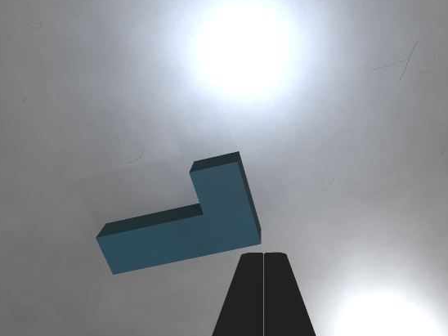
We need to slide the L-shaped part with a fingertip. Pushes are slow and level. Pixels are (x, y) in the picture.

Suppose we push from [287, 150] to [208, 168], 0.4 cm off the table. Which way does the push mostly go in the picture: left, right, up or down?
left

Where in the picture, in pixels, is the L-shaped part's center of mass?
[190, 222]

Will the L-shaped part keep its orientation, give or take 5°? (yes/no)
no
